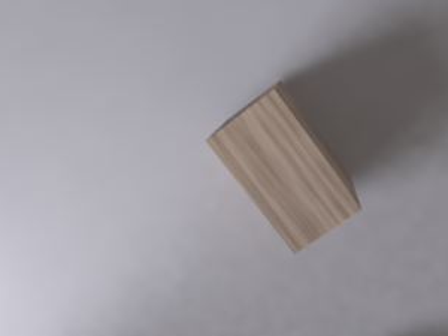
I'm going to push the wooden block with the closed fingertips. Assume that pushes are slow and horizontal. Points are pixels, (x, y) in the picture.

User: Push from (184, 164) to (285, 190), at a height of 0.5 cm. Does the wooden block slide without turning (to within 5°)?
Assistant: No
